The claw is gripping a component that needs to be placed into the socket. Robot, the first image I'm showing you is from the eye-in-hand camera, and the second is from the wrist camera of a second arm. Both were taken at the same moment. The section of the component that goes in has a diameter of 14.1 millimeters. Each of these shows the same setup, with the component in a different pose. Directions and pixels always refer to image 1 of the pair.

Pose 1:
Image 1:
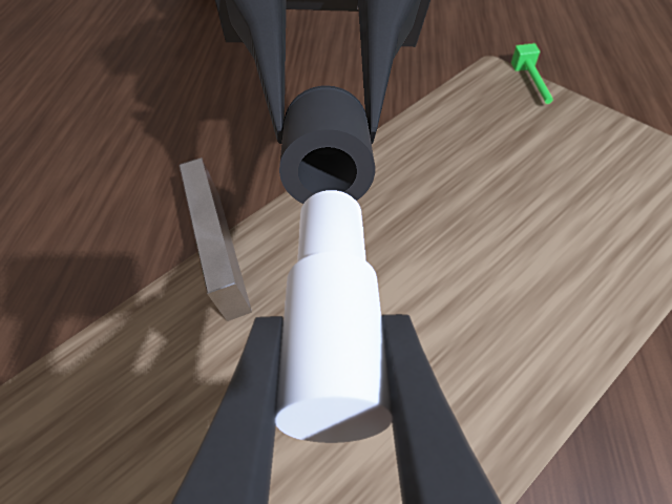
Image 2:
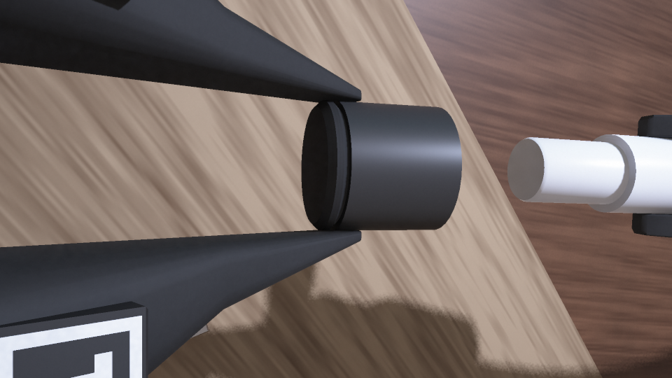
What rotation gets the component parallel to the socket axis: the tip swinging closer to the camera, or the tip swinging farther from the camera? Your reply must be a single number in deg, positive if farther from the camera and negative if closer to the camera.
0

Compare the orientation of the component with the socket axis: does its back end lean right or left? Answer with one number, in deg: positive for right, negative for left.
-1

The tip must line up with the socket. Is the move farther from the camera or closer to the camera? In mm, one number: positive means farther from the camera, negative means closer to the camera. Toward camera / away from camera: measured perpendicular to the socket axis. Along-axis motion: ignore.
3
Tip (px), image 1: [330, 213]
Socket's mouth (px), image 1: [327, 172]
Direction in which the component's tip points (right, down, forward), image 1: [-0.02, -0.72, 0.69]

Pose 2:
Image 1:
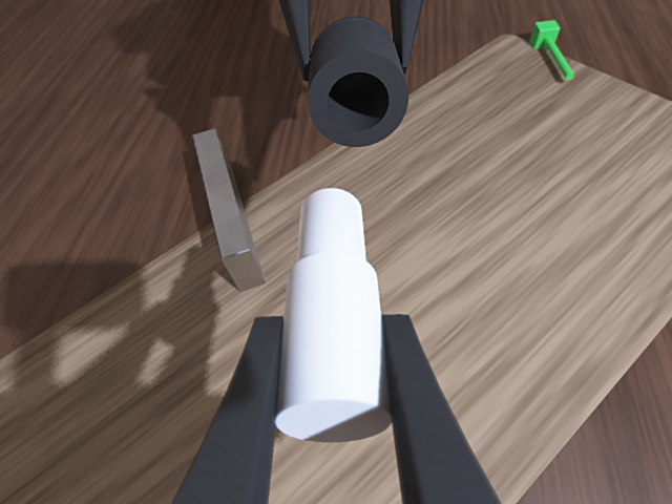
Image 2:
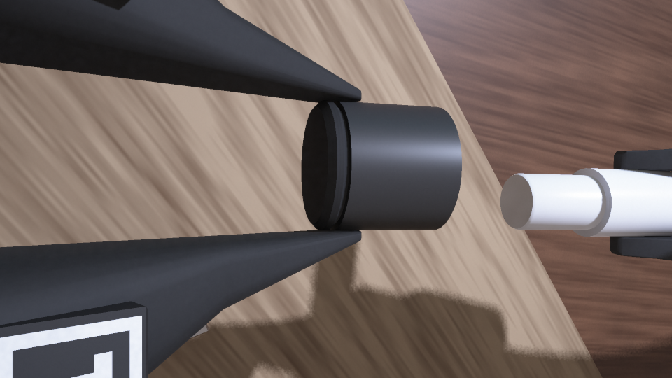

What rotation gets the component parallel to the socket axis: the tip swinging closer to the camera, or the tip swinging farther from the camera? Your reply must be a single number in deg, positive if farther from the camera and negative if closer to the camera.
1

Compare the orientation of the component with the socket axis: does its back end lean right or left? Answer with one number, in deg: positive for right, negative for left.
0

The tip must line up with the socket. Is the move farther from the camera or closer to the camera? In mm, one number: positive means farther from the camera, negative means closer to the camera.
-11
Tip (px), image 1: [331, 210]
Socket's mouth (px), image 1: [358, 103]
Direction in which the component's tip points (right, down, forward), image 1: [-0.02, -0.74, 0.67]

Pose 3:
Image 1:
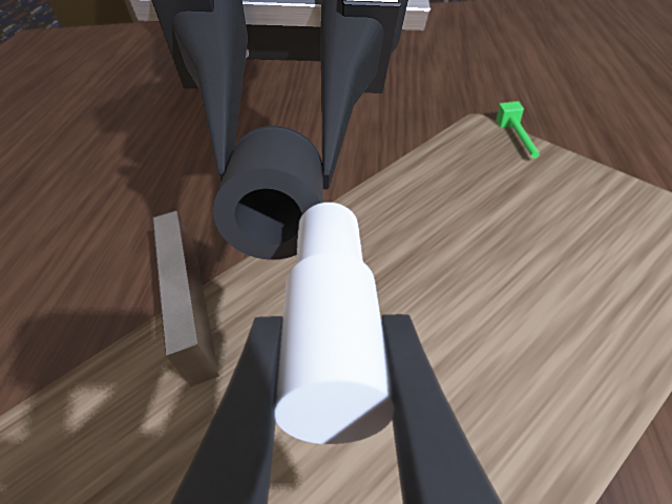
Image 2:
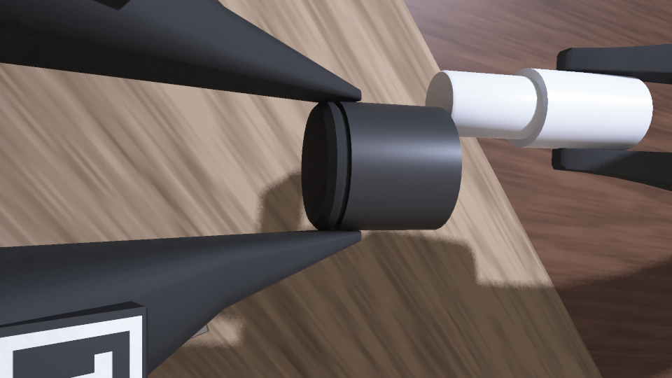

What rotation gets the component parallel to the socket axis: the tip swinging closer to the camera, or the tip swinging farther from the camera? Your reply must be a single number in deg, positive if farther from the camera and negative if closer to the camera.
1

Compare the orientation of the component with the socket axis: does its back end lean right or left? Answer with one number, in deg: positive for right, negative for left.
0
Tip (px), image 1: [328, 226]
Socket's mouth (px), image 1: [268, 217]
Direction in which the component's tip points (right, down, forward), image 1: [-0.04, -0.63, 0.78]

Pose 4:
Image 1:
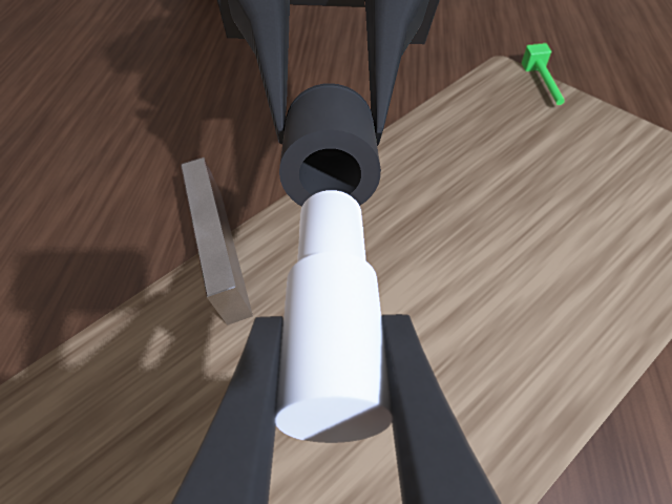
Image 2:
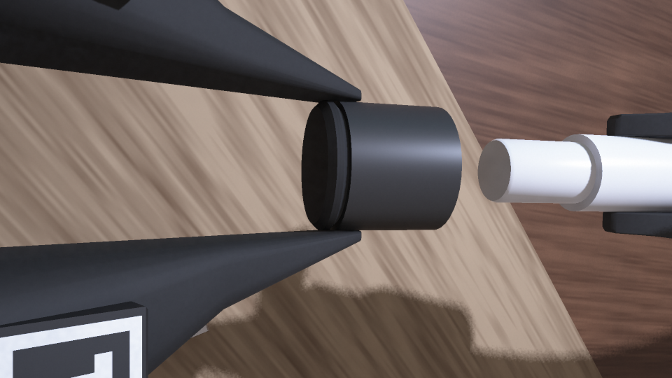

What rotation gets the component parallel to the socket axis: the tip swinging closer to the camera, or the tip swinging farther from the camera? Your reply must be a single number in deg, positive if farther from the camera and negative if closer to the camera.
0

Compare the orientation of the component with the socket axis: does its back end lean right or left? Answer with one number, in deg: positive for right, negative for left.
0

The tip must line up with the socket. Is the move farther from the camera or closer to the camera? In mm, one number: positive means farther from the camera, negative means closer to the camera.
0
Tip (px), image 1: [330, 213]
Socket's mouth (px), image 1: [330, 175]
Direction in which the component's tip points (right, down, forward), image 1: [-0.02, -0.72, 0.69]

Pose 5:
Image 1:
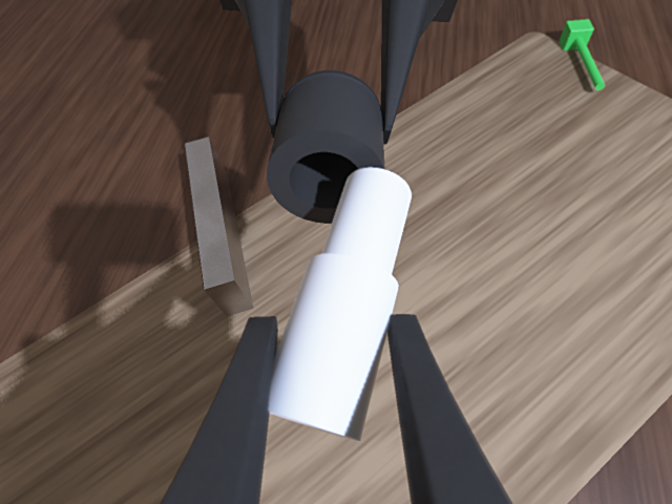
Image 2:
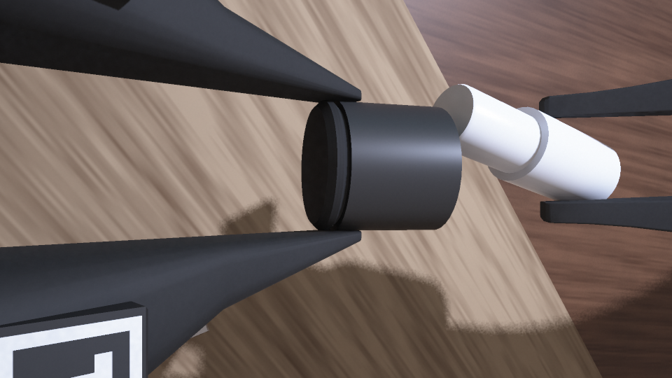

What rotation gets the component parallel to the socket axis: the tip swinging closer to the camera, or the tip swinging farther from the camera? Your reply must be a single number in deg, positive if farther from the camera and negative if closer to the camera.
15

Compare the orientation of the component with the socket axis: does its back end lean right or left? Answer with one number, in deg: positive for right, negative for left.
-14

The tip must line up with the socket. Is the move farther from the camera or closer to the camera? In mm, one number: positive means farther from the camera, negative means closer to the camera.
1
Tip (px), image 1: [379, 188]
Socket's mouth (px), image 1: [325, 182]
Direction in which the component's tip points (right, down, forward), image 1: [0.28, -0.87, 0.40]
